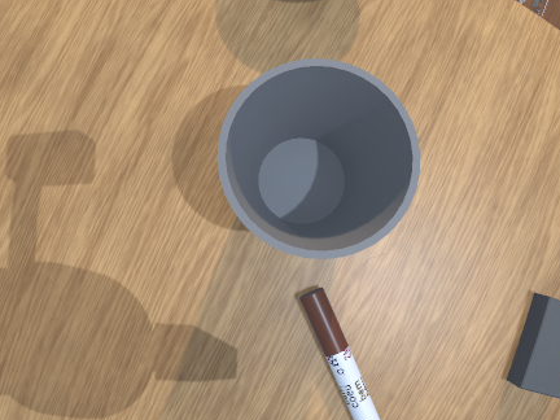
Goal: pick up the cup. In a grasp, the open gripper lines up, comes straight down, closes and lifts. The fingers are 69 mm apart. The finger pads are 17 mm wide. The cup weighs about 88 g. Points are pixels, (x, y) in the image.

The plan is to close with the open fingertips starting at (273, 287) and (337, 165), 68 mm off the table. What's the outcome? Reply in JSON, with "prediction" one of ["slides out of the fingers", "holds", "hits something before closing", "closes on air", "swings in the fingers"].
{"prediction": "holds"}
